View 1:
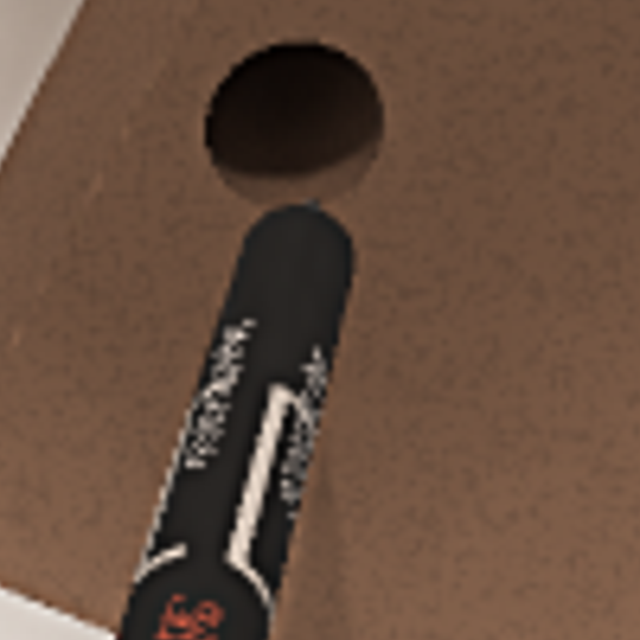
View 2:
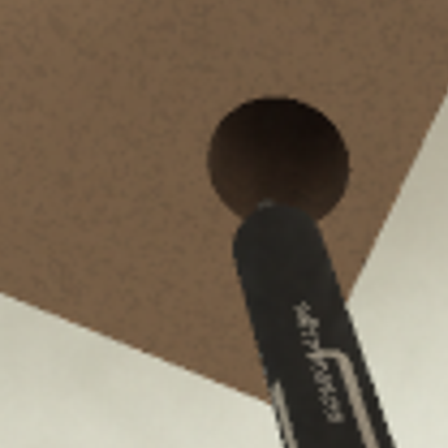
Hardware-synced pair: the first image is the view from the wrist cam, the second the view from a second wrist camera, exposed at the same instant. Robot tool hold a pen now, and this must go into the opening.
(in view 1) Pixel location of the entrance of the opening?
[294, 127]
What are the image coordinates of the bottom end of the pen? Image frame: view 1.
[313, 204]
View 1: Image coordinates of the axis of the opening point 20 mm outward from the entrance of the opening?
[322, 218]
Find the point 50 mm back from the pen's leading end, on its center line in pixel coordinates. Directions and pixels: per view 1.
[236, 479]
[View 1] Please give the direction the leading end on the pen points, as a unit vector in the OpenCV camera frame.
[0.19, -0.46, 0.87]
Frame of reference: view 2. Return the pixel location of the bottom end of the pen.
[264, 201]
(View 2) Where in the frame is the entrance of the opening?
[278, 164]
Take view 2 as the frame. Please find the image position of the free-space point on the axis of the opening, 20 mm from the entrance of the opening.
[259, 240]
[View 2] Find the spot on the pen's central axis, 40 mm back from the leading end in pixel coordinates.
[318, 379]
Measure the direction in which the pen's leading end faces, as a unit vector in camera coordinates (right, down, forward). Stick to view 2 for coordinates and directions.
[-0.23, -0.50, 0.84]
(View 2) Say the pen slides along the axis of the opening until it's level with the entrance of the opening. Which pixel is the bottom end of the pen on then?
[277, 152]
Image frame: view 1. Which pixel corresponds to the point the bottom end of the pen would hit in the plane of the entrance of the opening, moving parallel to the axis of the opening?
[295, 143]
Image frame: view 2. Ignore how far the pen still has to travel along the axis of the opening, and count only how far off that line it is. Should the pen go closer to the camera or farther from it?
Farther
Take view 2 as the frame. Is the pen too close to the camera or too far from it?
Too close
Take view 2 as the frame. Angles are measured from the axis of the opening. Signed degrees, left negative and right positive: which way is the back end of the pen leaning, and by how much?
+12°
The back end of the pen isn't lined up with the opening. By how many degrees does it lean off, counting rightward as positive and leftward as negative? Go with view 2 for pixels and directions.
+12°
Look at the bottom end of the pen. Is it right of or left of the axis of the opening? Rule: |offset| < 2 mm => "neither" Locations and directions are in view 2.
neither
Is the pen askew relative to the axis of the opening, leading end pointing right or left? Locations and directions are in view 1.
right
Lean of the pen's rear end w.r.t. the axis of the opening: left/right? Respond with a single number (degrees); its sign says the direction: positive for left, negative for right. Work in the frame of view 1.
11
